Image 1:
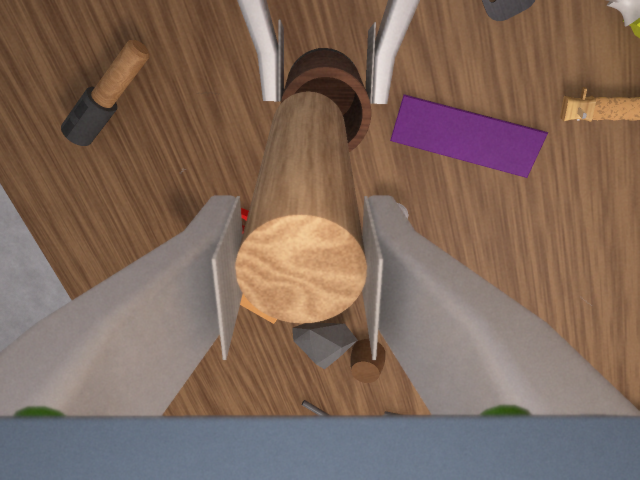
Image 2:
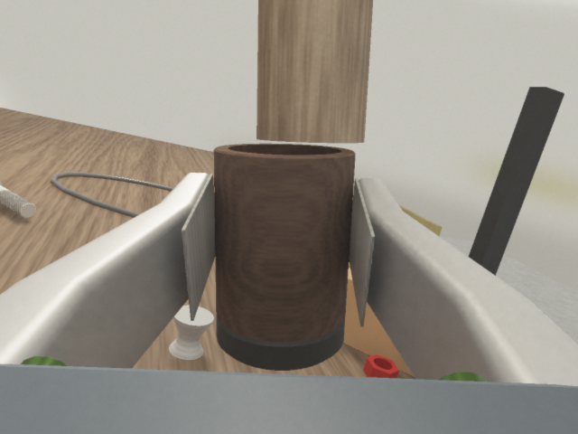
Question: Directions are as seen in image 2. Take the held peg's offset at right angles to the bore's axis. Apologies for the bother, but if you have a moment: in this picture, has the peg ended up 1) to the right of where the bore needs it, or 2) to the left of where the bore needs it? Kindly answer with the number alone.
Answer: 1
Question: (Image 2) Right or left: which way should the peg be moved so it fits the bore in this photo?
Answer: left
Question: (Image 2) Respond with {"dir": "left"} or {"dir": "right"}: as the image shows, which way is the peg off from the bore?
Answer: {"dir": "right"}
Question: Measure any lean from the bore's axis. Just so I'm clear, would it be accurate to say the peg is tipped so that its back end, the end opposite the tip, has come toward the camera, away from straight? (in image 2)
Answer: No
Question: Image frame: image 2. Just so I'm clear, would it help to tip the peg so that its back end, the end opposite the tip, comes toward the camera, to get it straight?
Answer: Yes
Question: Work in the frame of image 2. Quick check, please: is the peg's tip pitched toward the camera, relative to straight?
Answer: Yes
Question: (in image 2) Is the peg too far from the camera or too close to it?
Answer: Too far from the camera, by 4 mm.
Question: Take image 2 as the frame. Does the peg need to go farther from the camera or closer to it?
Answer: Closer to the camera, by 4 mm.
